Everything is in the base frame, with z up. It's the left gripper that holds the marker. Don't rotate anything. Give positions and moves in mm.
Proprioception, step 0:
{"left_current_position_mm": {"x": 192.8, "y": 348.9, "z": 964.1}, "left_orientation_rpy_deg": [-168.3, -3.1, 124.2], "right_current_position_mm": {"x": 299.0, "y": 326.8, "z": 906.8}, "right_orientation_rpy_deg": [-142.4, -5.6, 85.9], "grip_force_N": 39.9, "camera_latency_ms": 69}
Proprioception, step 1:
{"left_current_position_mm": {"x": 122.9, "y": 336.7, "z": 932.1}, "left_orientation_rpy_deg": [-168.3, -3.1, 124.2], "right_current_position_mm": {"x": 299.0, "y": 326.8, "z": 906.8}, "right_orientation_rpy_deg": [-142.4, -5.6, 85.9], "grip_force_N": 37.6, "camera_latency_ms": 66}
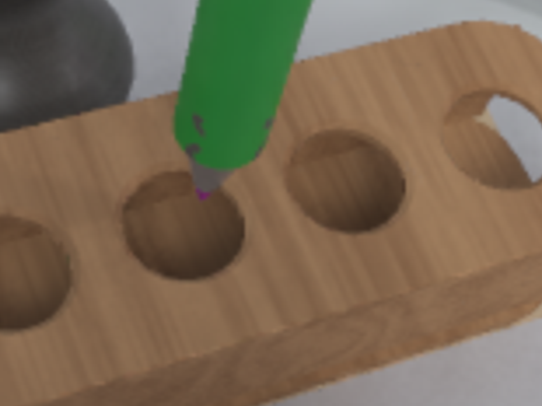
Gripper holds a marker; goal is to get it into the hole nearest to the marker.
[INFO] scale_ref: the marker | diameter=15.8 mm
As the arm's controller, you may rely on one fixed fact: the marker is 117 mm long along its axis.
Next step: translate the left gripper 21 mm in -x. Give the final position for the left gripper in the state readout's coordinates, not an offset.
{"x": 101.9, "y": 336.7, "z": 932.1}
